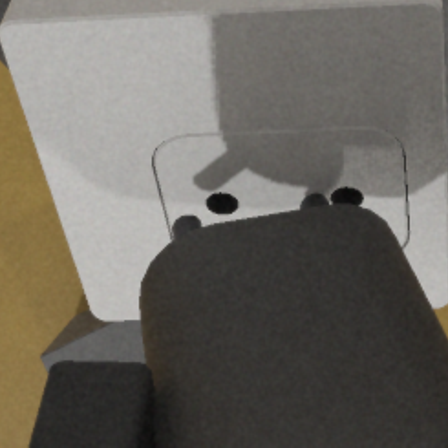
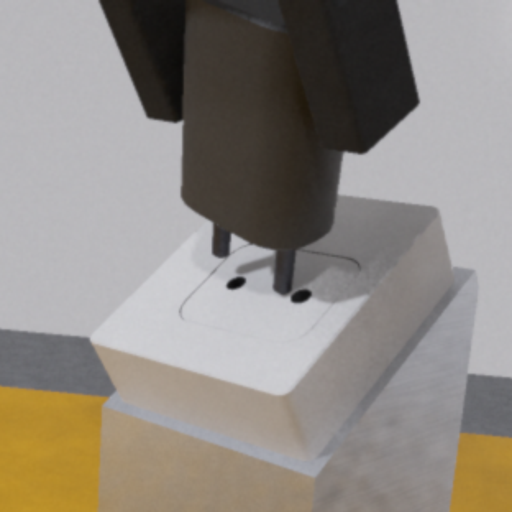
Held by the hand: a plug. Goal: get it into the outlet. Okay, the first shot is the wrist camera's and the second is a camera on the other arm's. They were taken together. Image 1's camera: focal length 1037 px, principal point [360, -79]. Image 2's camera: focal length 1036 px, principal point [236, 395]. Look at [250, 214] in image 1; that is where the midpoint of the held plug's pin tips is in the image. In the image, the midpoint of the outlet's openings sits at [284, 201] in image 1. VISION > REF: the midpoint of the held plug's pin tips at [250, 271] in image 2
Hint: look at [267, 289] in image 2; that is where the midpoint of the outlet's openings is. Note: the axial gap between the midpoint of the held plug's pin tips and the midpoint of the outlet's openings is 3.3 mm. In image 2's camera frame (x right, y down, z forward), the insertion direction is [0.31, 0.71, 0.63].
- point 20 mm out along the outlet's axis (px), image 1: [275, 316]
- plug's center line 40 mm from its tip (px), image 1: [313, 416]
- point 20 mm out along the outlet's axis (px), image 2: [240, 216]
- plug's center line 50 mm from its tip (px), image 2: [268, 60]
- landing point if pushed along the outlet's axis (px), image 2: [255, 283]
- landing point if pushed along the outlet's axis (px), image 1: [252, 197]

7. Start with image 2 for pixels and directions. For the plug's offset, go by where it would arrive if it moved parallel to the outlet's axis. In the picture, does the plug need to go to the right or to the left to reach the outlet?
It needs to go to the right.

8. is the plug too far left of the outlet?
yes

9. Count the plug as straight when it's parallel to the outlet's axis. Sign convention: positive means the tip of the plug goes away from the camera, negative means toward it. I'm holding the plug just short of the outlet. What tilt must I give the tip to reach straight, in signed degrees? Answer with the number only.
-4

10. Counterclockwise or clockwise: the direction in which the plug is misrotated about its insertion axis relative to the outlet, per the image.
clockwise

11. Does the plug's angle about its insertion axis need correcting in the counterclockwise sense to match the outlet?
Yes.

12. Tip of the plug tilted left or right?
Left

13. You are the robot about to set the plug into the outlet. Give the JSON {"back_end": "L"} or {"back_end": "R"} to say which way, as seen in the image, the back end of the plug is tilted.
{"back_end": "R"}

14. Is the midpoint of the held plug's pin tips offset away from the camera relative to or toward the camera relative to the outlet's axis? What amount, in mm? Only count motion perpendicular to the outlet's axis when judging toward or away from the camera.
away, 4 mm

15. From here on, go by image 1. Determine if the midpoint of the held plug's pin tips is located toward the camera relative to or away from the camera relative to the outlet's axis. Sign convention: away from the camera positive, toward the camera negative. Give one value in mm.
0

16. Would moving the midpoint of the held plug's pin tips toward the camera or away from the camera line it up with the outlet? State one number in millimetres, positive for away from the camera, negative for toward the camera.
0
